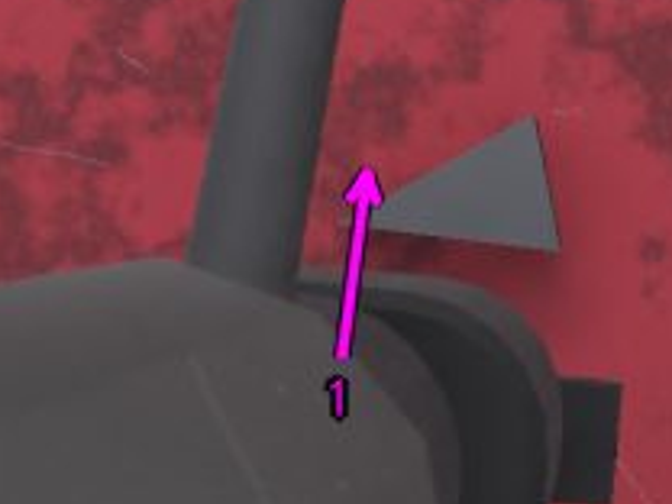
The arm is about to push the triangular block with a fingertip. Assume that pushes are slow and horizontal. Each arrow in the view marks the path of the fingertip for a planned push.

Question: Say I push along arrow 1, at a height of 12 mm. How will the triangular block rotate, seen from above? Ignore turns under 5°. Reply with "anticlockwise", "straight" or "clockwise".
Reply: clockwise
